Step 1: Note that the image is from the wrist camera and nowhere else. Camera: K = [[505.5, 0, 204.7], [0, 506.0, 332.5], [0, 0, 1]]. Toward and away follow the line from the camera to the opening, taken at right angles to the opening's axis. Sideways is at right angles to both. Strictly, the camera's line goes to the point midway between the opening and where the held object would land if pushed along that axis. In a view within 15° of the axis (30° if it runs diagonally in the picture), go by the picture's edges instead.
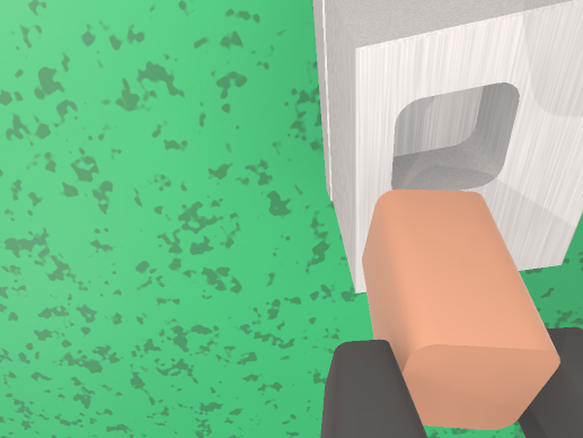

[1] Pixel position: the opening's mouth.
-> [450, 145]
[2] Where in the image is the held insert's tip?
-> [419, 234]
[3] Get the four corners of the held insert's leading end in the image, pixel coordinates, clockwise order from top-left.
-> [379, 188], [490, 191], [454, 274], [358, 270]
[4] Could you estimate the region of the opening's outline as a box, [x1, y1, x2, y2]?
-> [390, 77, 525, 201]
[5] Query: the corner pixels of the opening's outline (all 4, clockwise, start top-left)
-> [396, 103], [525, 77], [499, 183], [390, 201]
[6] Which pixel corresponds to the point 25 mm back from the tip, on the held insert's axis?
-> [458, 366]
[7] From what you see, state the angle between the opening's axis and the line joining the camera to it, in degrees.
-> 36°
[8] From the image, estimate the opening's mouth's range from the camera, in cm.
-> 8.7 cm
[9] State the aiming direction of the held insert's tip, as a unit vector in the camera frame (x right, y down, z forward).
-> [0.10, -0.74, 0.67]
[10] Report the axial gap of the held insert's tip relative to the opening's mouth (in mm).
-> 9 mm
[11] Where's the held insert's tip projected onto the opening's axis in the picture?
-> [471, 182]
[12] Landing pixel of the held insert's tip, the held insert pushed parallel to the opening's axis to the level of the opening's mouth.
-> [404, 197]
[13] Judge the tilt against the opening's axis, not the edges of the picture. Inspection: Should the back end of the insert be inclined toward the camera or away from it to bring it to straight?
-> The back end should be inclined 4° away from the camera.
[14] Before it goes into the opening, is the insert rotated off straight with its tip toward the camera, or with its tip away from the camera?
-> It's rotated with its tip away from the camera.
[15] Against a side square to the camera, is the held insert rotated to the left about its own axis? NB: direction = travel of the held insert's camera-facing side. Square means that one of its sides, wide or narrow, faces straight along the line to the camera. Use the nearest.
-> no
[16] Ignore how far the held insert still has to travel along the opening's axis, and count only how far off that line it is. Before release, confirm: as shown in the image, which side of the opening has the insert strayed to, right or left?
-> Left
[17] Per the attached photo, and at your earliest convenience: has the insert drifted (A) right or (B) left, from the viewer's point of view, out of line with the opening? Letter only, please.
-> B
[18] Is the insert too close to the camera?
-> No.
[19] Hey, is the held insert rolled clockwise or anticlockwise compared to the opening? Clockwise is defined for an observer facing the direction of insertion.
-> clockwise
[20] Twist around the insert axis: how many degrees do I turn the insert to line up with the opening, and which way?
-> 11°, counterclockwise
